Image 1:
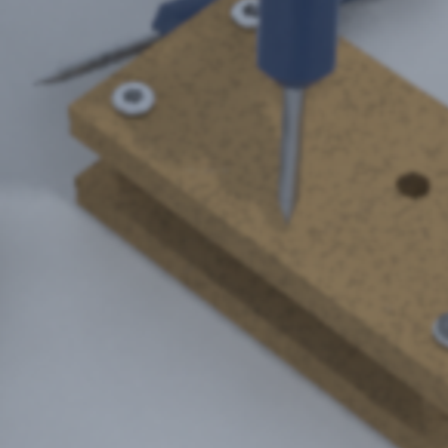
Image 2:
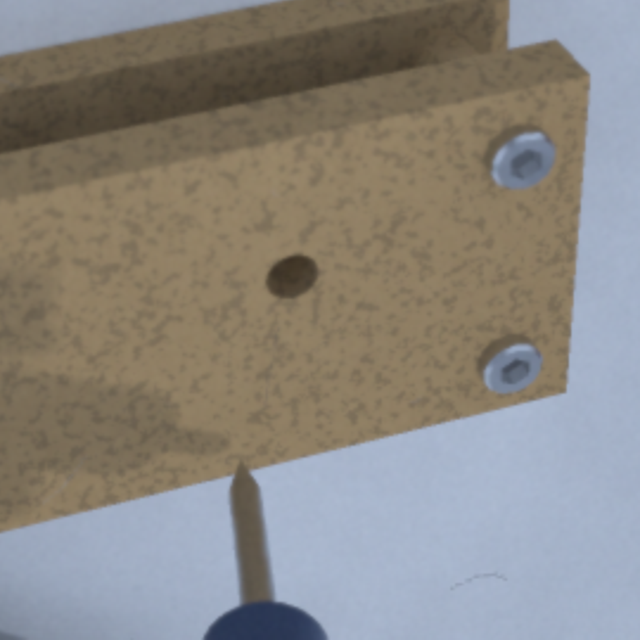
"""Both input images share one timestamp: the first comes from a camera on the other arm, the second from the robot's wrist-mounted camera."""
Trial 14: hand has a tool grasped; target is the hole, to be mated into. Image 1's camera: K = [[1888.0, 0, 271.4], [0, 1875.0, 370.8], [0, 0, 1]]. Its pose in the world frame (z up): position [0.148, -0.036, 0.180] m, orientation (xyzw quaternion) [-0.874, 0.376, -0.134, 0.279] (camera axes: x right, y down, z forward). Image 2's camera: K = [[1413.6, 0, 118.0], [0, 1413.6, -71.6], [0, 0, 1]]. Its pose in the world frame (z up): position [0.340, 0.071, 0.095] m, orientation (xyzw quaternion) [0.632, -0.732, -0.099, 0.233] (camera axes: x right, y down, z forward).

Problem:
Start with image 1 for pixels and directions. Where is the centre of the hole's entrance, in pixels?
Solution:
(413, 185)
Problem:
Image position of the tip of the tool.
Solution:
(287, 225)
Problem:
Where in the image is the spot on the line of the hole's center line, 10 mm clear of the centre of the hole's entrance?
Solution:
(421, 125)
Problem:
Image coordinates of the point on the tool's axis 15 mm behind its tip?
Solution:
(293, 106)
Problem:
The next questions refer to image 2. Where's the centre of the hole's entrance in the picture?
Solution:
(292, 277)
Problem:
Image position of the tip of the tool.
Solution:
(241, 463)
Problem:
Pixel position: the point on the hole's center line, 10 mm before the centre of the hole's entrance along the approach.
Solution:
(340, 374)
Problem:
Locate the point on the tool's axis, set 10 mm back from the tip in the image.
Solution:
(251, 550)
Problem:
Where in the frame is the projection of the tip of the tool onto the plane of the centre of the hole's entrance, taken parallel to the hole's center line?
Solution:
(234, 445)
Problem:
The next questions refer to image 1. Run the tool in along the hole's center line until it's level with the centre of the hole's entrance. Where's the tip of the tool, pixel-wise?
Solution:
(286, 235)
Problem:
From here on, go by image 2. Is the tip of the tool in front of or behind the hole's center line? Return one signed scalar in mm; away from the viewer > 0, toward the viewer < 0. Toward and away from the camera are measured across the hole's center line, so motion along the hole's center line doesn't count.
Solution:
13.9
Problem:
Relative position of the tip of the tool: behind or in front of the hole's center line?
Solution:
behind
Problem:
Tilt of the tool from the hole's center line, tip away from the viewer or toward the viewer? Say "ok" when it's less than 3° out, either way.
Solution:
away
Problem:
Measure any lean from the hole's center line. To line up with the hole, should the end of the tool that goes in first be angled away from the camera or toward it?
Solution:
toward
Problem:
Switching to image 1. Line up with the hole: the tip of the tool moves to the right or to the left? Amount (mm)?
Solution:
right, 13.8 mm
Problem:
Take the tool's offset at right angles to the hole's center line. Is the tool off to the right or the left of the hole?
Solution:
It's off to the left.
